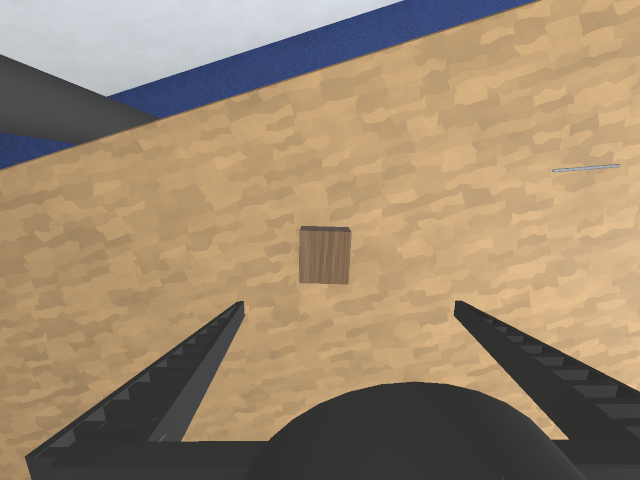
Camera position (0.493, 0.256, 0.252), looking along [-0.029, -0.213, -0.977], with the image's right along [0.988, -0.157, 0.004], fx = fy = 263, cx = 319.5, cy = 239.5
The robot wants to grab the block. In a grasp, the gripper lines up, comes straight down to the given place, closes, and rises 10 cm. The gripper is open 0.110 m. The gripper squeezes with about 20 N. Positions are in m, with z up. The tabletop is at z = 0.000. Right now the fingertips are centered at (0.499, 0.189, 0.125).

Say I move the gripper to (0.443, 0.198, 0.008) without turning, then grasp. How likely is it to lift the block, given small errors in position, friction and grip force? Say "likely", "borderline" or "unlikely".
unlikely

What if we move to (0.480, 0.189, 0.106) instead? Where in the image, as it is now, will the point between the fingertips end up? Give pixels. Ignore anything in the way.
(314, 297)

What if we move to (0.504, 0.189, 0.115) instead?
(355, 298)

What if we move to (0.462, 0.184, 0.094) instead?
(289, 301)

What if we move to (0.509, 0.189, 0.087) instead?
(358, 279)
